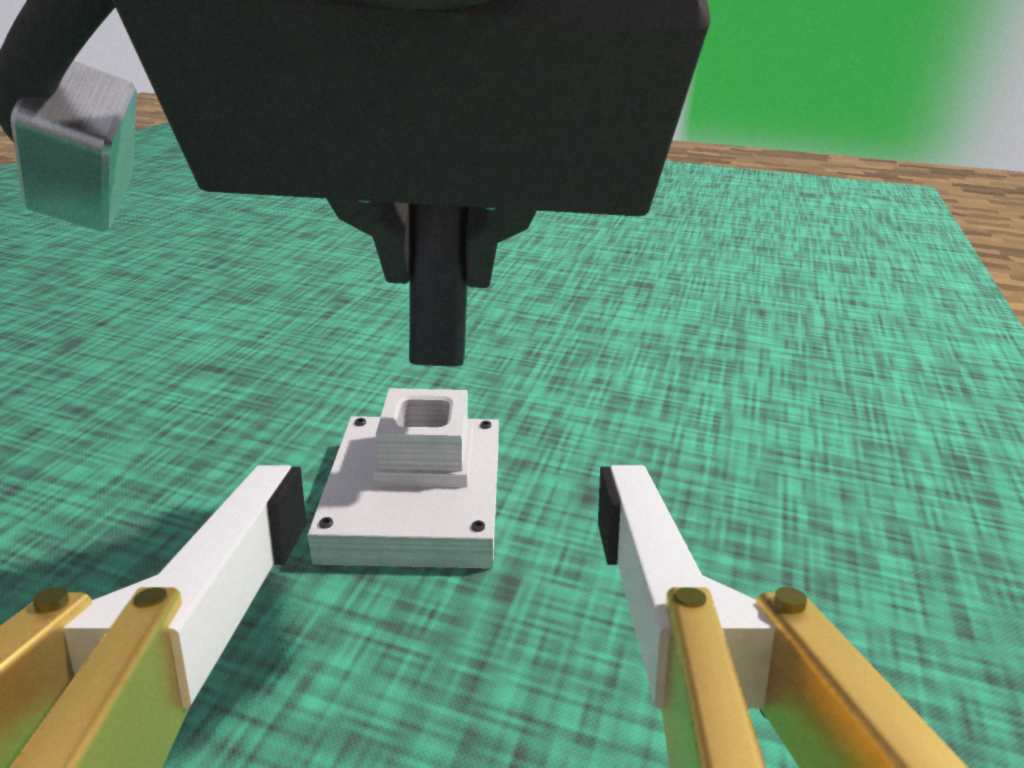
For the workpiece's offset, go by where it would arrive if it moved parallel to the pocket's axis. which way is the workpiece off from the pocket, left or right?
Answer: right

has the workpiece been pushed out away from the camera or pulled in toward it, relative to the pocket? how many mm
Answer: pulled in toward the camera, 9.1 mm

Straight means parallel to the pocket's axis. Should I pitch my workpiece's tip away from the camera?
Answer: Yes.

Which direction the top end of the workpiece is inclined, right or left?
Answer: It is inclined to the right.

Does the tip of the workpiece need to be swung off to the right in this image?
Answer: Yes.

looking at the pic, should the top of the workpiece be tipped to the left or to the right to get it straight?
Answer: left
